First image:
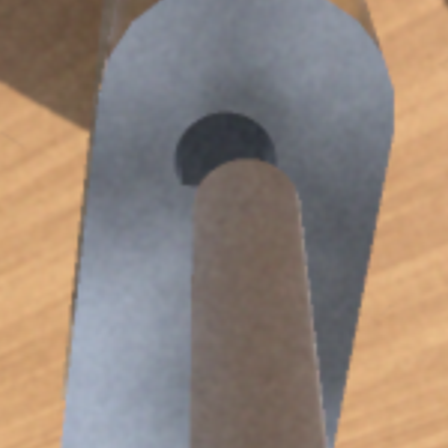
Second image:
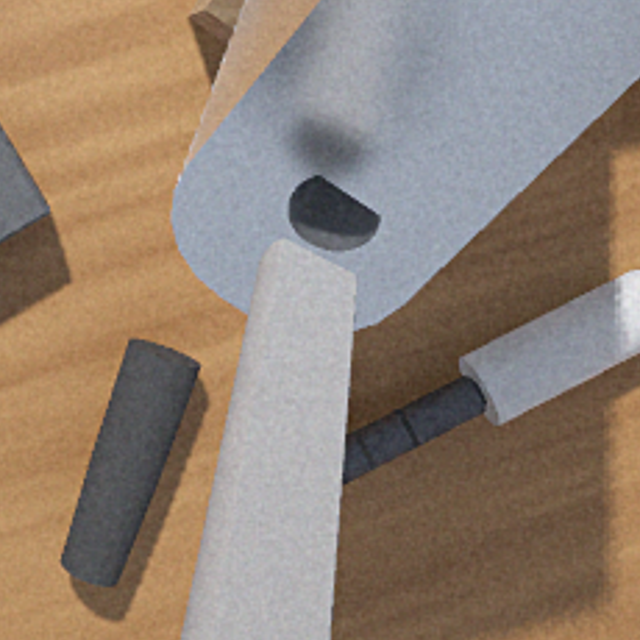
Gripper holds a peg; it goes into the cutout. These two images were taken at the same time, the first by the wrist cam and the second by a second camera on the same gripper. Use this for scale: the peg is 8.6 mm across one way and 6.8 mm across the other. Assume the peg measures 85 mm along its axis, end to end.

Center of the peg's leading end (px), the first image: [246, 209]
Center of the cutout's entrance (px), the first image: [225, 161]
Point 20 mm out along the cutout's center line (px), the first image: [227, 249]
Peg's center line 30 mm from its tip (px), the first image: [255, 395]
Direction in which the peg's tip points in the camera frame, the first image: [0.00, -0.51, 0.86]
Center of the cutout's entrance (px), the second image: [334, 213]
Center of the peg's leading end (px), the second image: [307, 277]
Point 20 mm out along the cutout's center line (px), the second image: [313, 351]
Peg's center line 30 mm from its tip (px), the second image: [269, 539]
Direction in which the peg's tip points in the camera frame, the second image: [0.20, -0.42, 0.89]
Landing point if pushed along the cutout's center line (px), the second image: [319, 205]
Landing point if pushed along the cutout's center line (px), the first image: [243, 162]
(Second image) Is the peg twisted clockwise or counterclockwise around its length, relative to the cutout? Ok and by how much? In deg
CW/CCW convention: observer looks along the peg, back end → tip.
Counterclockwise, 8°
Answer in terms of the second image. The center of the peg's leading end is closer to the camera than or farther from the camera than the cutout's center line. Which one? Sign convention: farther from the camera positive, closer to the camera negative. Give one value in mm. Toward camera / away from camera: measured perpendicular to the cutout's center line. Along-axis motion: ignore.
-0.6
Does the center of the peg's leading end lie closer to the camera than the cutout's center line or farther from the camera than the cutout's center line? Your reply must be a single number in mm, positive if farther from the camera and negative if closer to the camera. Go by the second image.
-0.6
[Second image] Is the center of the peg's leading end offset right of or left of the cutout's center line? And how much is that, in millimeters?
Left, 1.5 mm
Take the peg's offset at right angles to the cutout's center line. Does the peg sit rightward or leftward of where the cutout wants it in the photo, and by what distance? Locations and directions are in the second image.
Leftward, 1.5 mm
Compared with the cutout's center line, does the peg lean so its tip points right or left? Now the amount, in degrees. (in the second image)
Left, 1°
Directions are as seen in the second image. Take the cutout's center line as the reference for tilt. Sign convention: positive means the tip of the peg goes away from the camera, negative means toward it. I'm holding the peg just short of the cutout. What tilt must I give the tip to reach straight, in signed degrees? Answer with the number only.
-3
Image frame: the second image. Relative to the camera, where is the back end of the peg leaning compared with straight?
Toward the camera
